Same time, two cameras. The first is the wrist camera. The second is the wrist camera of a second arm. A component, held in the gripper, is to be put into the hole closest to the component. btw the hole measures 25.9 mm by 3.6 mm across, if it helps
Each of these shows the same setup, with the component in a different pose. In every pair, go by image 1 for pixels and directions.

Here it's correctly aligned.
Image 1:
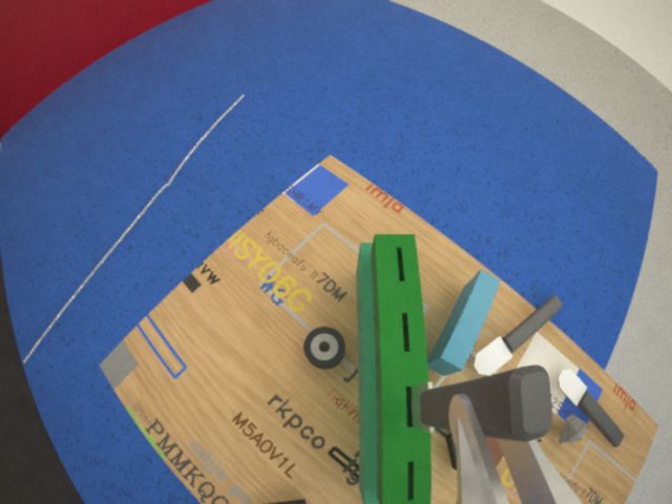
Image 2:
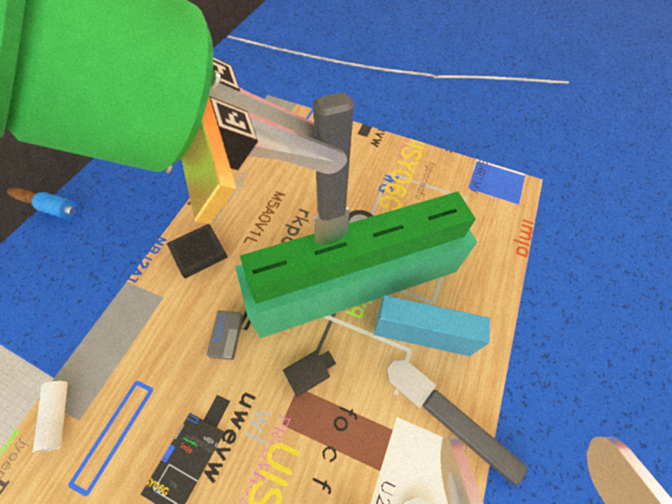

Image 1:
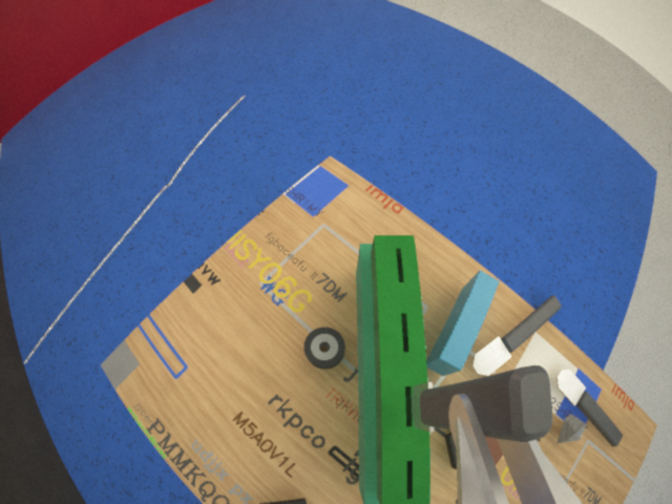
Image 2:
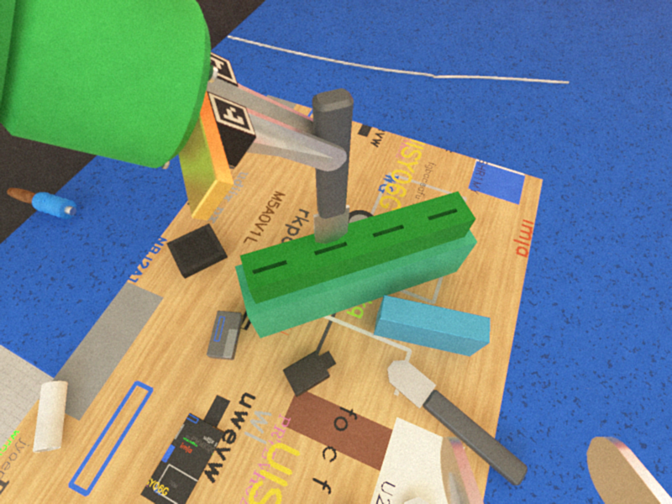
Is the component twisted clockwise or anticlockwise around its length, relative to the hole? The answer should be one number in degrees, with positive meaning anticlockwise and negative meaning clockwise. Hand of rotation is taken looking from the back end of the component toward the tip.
0
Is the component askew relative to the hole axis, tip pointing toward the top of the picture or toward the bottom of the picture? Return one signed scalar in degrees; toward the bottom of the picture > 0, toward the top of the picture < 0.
0
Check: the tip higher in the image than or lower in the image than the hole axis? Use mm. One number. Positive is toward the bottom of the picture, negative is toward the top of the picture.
0.0
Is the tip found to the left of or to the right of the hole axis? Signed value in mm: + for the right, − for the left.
0.1
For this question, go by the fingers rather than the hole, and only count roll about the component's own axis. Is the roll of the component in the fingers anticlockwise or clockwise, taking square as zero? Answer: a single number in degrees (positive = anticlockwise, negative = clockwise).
0
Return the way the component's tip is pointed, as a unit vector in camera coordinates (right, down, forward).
[0.00, 0.45, 0.90]

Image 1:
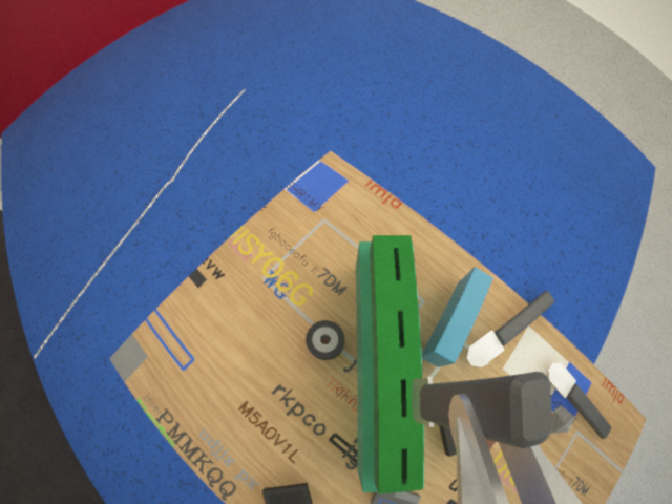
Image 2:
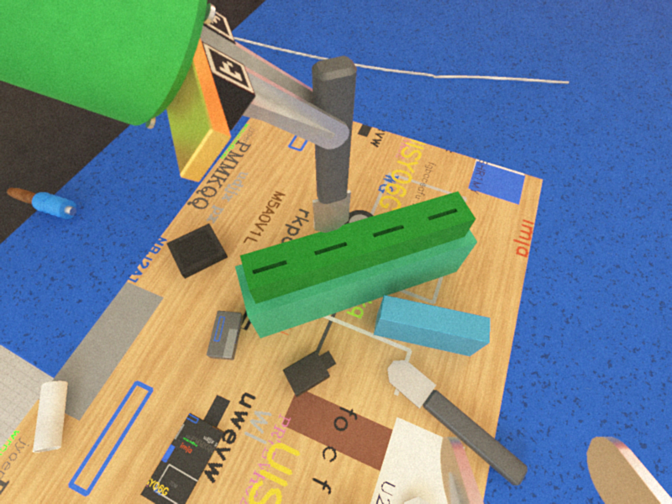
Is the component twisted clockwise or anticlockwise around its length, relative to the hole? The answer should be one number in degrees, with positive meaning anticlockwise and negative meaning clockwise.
0
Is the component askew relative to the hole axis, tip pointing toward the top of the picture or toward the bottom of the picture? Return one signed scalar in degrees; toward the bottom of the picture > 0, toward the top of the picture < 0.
0
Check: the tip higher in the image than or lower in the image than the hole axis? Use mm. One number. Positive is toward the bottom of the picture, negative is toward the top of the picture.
0.0
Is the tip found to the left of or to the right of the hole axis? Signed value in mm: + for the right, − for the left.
-0.2
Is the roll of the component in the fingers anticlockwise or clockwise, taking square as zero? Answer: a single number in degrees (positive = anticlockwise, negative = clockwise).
0
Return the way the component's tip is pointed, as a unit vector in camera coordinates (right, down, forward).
[0.00, 0.40, 0.91]
